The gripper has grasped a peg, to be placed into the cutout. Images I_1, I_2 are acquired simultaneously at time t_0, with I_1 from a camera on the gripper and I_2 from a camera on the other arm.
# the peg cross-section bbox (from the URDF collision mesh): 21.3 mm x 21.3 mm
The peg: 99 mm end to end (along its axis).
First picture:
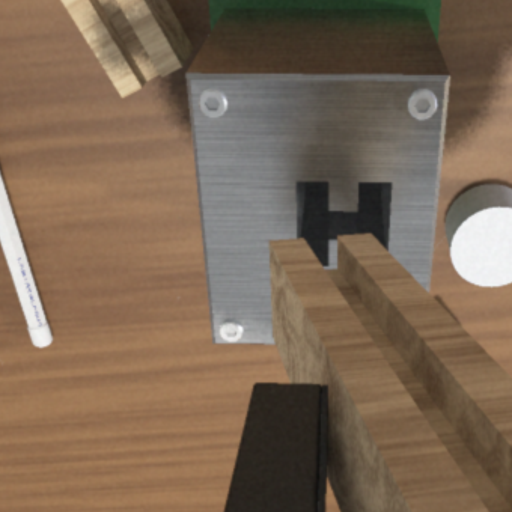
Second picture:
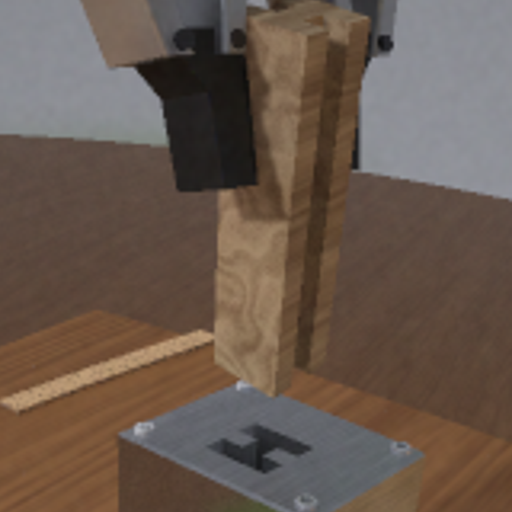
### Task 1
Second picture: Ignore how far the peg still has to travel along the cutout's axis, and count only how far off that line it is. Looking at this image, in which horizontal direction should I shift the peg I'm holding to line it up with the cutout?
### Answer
To the left.
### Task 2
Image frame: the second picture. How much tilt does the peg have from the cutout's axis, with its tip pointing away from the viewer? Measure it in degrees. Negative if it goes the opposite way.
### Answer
17
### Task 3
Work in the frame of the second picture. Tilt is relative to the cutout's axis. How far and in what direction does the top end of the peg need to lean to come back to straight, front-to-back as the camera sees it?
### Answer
17° away from the camera
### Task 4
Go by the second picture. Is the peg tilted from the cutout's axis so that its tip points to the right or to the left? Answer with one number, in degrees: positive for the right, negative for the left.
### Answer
0
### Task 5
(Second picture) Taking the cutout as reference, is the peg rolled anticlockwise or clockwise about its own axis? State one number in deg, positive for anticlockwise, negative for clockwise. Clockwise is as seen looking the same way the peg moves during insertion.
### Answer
0
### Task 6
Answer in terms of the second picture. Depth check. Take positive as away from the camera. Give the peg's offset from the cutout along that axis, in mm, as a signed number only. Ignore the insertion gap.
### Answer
+5
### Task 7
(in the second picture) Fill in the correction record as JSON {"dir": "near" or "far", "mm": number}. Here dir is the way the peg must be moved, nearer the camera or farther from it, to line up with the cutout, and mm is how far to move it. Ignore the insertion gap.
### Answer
{"dir": "near", "mm": 5}
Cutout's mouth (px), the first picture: (343, 226)
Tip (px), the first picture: (320, 286)
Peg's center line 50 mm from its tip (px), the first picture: (388, 393)
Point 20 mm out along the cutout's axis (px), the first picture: (342, 267)
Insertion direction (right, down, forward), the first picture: [0.03, -0.58, 0.81]
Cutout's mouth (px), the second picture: (259, 447)
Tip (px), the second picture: (269, 362)
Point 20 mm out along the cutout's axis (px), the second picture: (264, 381)
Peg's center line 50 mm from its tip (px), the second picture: (282, 203)
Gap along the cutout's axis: 24 mm
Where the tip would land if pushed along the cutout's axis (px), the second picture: (263, 439)
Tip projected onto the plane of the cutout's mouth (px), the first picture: (323, 235)
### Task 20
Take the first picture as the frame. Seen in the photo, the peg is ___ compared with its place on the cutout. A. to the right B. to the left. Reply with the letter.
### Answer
B
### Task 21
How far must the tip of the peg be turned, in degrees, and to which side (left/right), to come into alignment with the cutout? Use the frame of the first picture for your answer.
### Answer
13 degrees, right
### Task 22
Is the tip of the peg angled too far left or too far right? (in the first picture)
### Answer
Too far left
